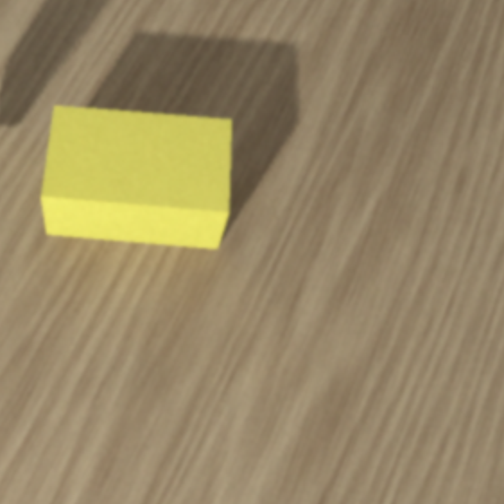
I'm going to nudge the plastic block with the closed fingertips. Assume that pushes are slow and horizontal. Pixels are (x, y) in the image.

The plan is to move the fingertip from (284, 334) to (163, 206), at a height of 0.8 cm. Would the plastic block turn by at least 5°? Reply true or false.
true
